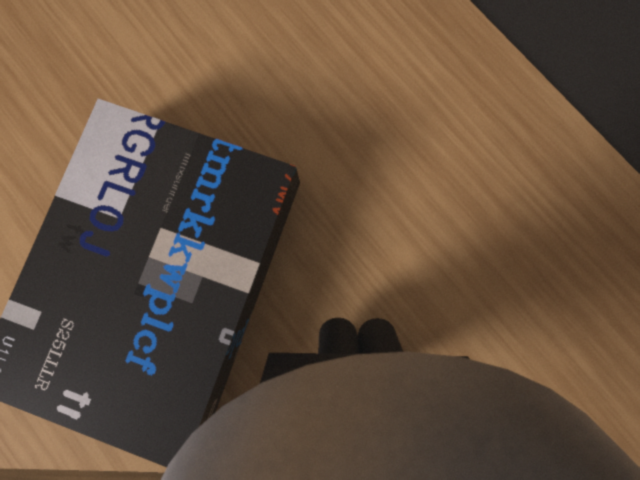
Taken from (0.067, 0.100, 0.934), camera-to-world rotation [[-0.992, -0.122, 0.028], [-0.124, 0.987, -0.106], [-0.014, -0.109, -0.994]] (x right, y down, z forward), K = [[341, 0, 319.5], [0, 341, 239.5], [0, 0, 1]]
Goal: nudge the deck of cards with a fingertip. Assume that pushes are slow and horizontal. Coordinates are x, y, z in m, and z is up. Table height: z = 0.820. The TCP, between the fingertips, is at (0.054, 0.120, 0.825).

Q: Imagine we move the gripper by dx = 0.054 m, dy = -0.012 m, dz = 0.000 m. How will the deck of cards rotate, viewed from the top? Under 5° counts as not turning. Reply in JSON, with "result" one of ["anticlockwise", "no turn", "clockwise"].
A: {"result": "no turn"}

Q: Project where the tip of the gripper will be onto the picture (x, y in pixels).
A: (189, 285)

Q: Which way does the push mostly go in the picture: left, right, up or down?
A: left

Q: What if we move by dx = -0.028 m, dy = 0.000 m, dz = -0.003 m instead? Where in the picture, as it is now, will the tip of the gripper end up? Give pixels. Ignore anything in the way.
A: (444, 355)

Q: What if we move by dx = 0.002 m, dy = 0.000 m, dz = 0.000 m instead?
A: (349, 344)
